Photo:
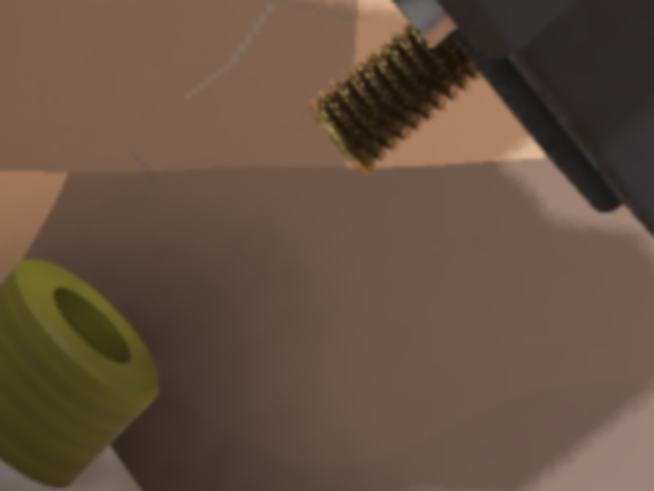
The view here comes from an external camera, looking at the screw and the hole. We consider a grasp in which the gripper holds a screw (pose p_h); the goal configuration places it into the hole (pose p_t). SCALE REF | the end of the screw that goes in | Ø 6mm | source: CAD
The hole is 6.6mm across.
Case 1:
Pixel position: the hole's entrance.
(92, 325)
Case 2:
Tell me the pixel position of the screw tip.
(337, 139)
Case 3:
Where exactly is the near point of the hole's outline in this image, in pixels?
(80, 337)
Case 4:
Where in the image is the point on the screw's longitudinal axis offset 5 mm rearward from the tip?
(399, 87)
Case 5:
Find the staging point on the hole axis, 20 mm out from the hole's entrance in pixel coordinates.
(306, 105)
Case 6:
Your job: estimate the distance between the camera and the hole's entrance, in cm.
21.1 cm
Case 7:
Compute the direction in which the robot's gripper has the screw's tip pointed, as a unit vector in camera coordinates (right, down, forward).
[-0.77, 0.64, 0.06]
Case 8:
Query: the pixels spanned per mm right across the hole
15.8
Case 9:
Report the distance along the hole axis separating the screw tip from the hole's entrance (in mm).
20.5
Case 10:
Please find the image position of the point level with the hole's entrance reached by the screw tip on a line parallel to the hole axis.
(114, 367)
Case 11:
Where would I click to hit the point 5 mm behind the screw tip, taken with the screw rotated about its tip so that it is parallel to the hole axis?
(392, 82)
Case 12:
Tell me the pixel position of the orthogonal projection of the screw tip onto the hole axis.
(311, 99)
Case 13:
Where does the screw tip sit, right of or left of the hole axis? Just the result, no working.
Right
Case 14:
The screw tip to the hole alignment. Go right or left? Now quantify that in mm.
2.8 mm left
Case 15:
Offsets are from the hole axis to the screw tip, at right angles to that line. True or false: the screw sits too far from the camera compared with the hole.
False
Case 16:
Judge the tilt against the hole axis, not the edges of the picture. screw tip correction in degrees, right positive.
6
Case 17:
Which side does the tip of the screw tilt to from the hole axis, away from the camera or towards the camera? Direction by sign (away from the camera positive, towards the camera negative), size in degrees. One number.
-6
